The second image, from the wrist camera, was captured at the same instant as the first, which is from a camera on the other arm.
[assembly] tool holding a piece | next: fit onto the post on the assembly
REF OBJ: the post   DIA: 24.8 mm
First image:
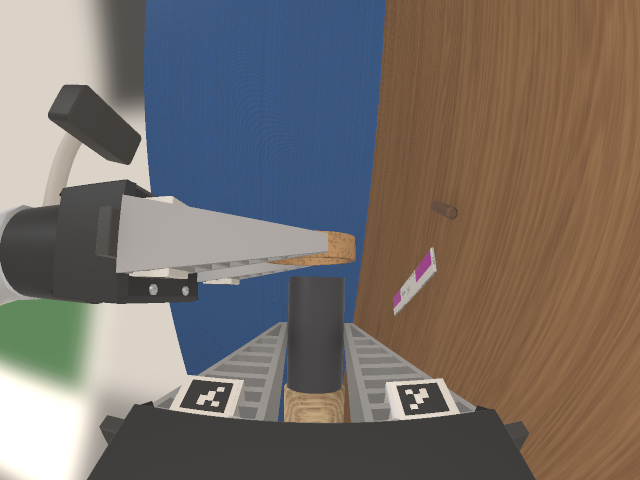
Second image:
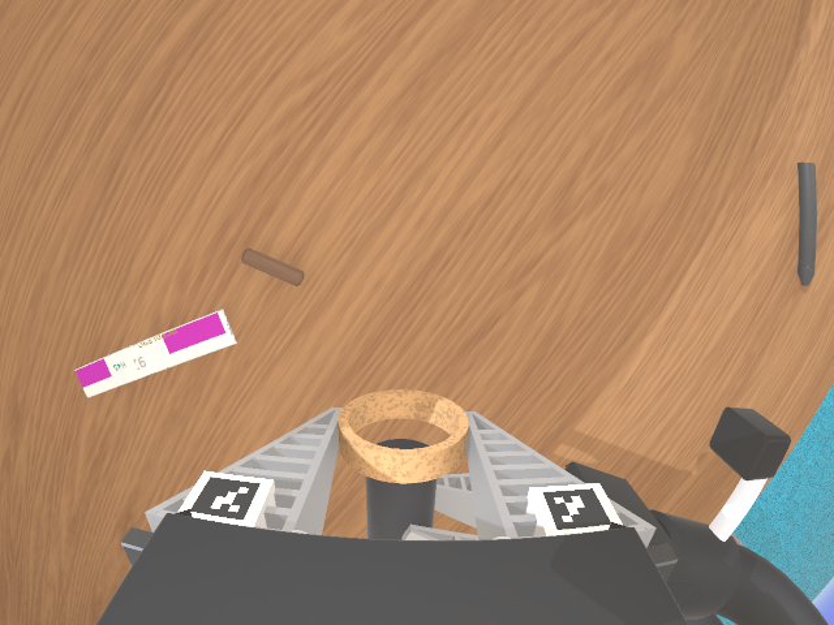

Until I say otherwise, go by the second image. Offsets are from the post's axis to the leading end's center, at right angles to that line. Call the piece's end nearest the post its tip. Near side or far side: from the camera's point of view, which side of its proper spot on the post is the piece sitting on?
Near side
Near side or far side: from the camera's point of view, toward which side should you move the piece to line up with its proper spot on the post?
Far side
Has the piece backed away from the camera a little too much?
No
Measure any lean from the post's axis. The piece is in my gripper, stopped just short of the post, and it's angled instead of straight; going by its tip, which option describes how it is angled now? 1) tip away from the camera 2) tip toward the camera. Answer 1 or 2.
1
